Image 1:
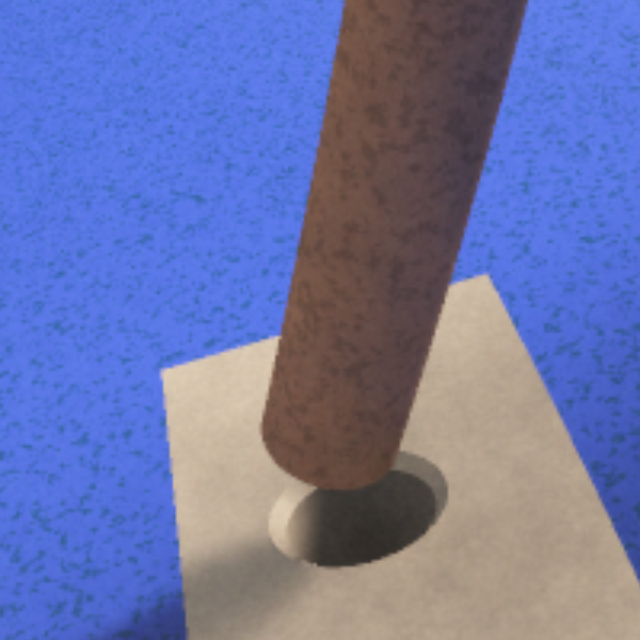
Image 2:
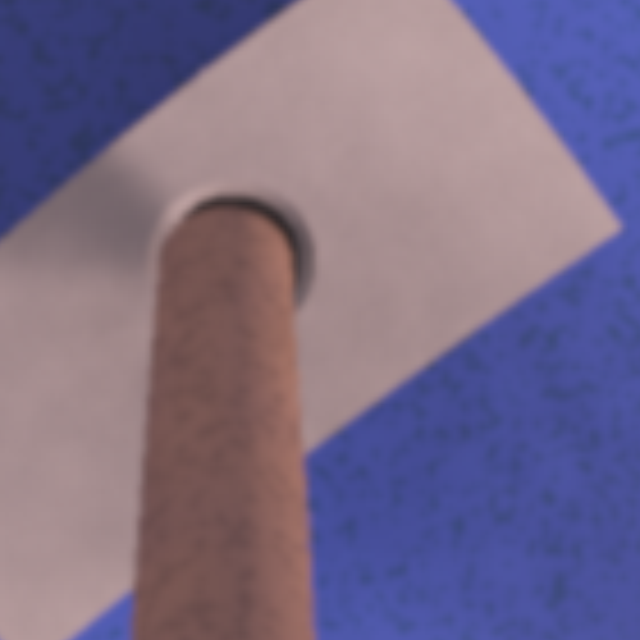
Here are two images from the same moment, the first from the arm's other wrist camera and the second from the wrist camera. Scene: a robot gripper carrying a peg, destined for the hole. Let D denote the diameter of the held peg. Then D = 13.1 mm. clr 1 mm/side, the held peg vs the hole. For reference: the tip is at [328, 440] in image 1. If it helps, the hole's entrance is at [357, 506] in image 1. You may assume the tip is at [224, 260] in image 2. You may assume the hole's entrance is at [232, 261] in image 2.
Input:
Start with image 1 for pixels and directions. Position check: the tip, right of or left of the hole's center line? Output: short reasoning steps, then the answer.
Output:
Tip at [328, 440], hole at [357, 506]
Gap along the axis ≈ 8.3 mm
Pushed straight in, it lands at [348, 509]
Its miss has a component of 9.4 px left
Scale that way ≈ 10.33 px/mm
Offset = 9.4 / 10.33 = 0.9 mm
Answer: left
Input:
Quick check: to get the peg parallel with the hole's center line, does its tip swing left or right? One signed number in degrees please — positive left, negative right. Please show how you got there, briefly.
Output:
Tip at [328, 440]
30 mm back along its center line: [391, 191]
If it were straight, that would be at [240, 154]
The difference has a component of 130.2 px right
At about 12.11 px/mm, that's 130.2 / 12.11 = 10.8 mm
Its back end leans asin(10.8 / 30) = 21° that way, so its tip points left
Answer: -21
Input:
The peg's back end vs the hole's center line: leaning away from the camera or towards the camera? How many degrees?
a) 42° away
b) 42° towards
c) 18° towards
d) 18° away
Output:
c
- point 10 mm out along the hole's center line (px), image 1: [333, 422]
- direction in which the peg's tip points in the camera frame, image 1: [0.00, 0.66, 0.75]
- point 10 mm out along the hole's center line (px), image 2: [230, 267]
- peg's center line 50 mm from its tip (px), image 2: [222, 622]
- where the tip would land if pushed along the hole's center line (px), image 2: [225, 255]
